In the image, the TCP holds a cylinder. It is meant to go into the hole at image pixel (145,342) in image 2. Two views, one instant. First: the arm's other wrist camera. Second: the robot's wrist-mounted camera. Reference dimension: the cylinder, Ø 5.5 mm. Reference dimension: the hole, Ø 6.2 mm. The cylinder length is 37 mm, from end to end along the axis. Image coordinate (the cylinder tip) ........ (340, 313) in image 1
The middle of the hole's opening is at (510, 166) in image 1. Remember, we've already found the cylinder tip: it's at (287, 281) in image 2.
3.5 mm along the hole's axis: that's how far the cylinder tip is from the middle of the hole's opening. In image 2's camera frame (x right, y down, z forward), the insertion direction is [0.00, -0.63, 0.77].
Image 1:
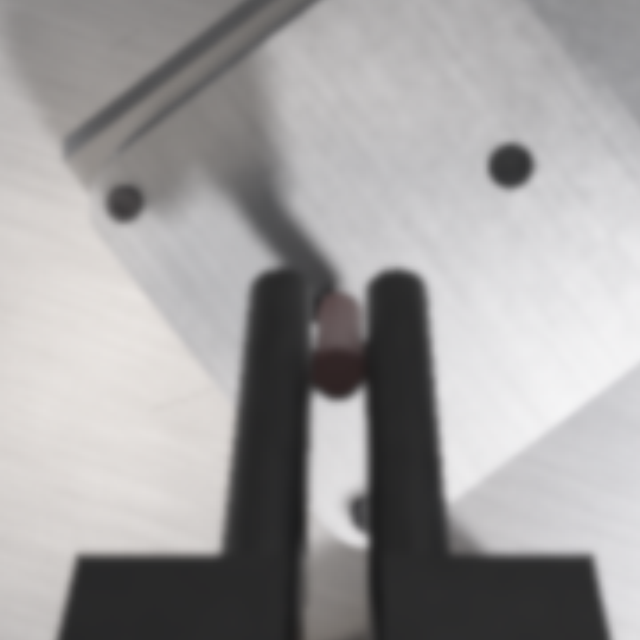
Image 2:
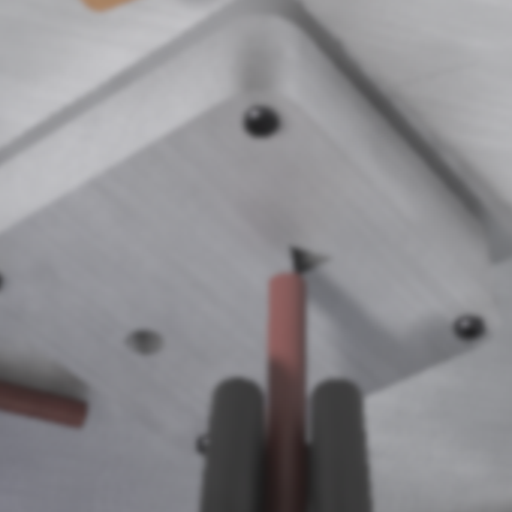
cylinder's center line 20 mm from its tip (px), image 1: (339, 343)
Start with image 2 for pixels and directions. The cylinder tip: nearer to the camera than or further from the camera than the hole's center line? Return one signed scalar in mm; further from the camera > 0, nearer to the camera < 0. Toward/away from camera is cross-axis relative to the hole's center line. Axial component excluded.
-20
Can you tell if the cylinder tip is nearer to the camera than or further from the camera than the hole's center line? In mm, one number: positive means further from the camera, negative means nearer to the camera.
-20
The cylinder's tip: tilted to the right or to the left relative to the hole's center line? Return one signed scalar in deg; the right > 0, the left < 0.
-1
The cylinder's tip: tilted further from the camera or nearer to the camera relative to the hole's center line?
nearer
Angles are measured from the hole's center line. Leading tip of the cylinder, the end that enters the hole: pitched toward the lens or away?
Toward the lens
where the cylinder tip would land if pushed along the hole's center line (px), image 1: (340, 304)
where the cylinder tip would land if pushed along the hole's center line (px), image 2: (287, 263)
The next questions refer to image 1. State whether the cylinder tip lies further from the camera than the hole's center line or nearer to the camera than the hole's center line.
further
